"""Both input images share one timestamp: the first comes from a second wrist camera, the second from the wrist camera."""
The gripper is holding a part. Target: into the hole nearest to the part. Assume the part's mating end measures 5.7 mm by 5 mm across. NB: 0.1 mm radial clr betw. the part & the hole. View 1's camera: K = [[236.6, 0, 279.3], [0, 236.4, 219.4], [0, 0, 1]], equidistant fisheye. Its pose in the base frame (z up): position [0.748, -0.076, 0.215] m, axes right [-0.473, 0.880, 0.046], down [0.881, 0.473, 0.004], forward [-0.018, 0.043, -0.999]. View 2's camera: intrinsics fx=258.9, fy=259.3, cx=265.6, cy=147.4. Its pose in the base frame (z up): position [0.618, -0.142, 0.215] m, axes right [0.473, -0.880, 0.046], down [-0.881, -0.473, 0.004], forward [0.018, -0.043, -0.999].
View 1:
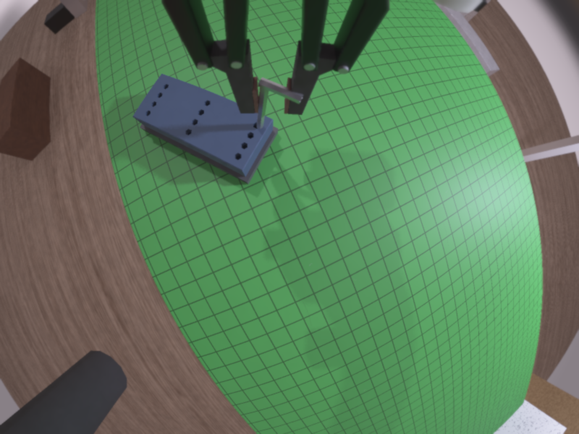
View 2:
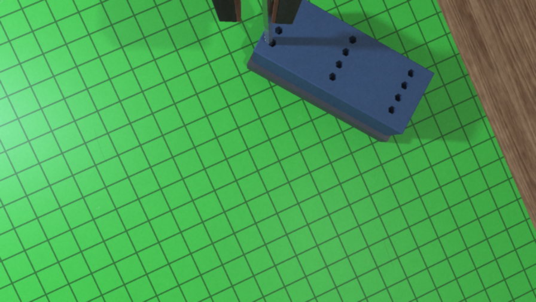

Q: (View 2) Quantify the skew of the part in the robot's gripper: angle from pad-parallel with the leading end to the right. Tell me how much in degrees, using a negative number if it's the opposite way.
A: 4
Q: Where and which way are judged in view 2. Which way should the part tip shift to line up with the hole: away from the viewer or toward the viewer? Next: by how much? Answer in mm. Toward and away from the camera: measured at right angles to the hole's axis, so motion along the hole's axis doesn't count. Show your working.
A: View 2: leading end at (268, 39), hole at (272, 42)
View 1: leading end at (259, 126), hole at (256, 125)
Let g be the gap along the axis, d the offset away from view 2's camera, and s the offset to the right in view 2
s ≈ -2.7 mm
In view 2 it looks 1.5 mm out along the axis: 0.38 g + 0.93 d + 0.02 s = 1.5
In view 1 it looks -0.8 mm out along the axis: 0.39 g - 0.88 d + 0.26 s = -0.8
Solving: g = 1.8 mm, d = 0.9 mm
Answer: toward, 0.9 mm
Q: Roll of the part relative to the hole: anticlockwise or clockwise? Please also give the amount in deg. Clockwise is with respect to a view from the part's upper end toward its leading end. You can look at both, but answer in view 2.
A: Hard to tell from this view: somewhere between 17° clockwise and 12° anticlockwise. A closer look or another angle would help.
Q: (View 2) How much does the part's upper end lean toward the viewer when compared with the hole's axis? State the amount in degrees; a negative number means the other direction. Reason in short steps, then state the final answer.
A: Leading end at (268, 39)
30 mm back along its center line: (267, 18)
If it were straight, that would be at (271, 17)
The difference has a component of 1.1 px toward the viewer
At about 1.77 px/mm, that's 1.1 / 1.77 = 0.6 mm
Its upper end leans asin(0.6 / 30) = 1° that way, so its leading end points away from the viewer
Answer: 1
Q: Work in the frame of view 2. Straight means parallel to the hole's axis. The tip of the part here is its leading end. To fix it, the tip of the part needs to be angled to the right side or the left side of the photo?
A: It needs to be angled to the left side.
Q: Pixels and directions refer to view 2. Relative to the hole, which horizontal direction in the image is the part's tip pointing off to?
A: Right
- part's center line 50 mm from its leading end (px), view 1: (263, 94)
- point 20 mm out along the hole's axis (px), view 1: (255, 115)
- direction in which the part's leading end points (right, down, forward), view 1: [-0.12, 0.00, 0.99]
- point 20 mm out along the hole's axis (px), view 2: (274, 29)
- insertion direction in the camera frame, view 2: [-0.05, 0.00, 1.00]
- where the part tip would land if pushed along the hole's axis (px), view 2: (268, 40)
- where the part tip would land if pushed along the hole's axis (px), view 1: (259, 126)
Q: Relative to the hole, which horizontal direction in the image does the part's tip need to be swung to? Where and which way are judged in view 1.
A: Right
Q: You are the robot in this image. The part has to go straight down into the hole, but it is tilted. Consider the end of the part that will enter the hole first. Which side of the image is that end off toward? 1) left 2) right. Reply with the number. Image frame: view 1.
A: 1
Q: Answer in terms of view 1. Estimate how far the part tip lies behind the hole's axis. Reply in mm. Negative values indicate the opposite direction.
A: -1.6
